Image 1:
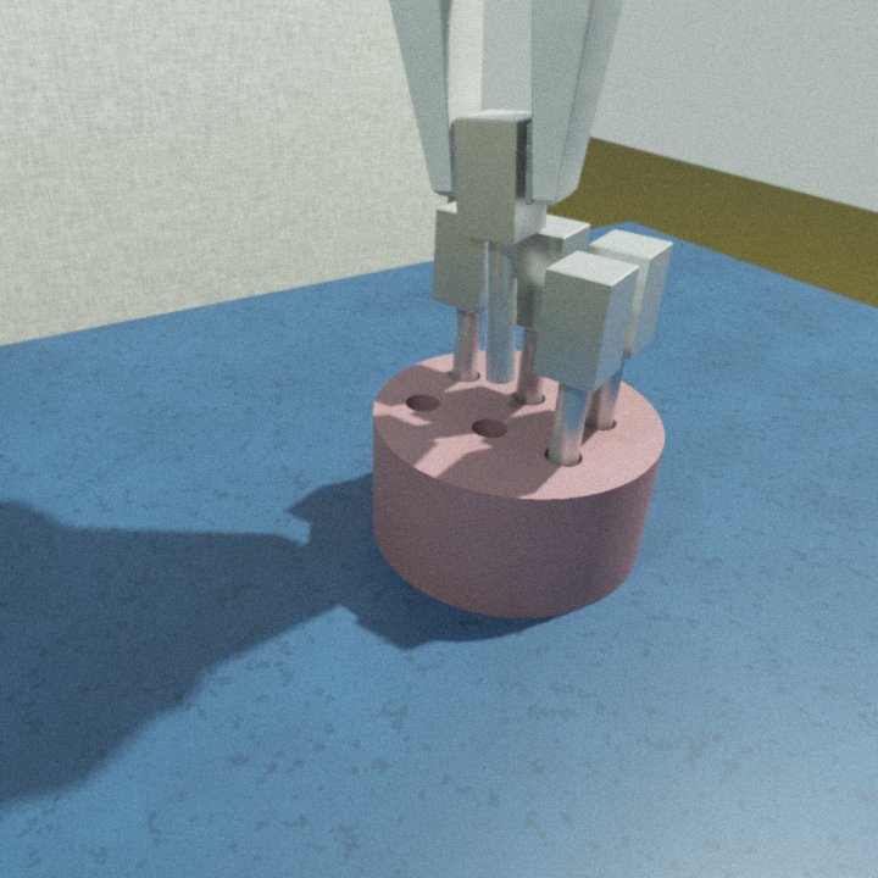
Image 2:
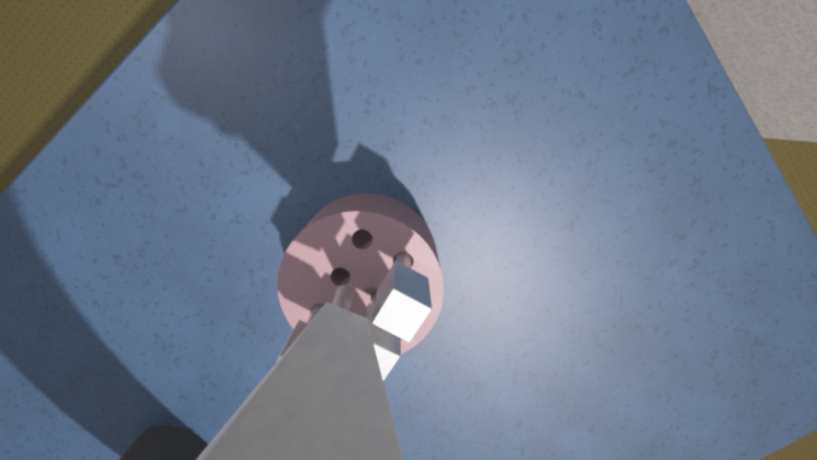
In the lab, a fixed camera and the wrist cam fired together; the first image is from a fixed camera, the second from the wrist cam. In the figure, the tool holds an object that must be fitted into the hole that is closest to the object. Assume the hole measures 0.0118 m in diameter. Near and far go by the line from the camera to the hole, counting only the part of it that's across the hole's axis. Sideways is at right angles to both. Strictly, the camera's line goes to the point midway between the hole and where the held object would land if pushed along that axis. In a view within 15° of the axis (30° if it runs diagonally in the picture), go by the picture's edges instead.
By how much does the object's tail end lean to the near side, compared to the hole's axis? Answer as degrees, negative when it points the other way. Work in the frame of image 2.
5.0

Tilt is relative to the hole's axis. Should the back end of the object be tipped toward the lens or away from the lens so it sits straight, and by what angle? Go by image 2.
Away from the lens, 5.0°
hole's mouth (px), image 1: (489, 428)
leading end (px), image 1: (500, 377)
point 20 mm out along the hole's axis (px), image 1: (494, 372)
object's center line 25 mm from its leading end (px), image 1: (501, 302)
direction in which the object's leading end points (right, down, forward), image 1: [0.03, 0.87, 0.50]
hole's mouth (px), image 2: (340, 277)
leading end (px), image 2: (344, 292)
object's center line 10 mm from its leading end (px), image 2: (342, 300)
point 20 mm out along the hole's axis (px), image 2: (334, 292)
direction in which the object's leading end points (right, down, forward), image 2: [-0.03, -0.22, 0.98]
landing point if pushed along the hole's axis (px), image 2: (348, 280)
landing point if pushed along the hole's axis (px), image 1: (496, 421)
